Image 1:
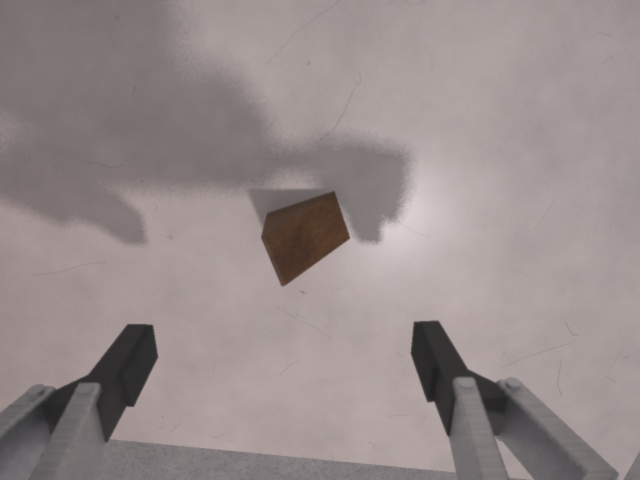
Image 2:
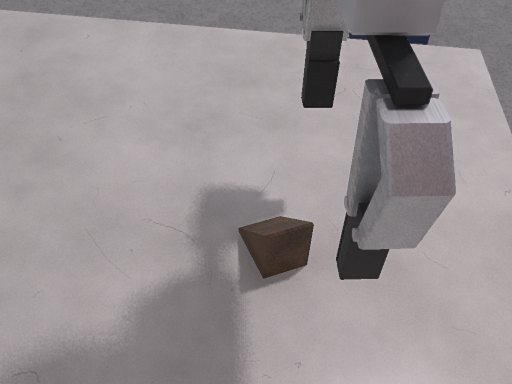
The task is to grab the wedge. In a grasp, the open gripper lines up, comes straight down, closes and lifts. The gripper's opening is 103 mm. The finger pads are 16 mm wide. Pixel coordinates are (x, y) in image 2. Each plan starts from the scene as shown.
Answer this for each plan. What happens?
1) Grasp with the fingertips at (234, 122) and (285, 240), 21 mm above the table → A finger hits the wedge on the way in.
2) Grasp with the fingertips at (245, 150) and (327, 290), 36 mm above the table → The fingers miss it, and close on air.
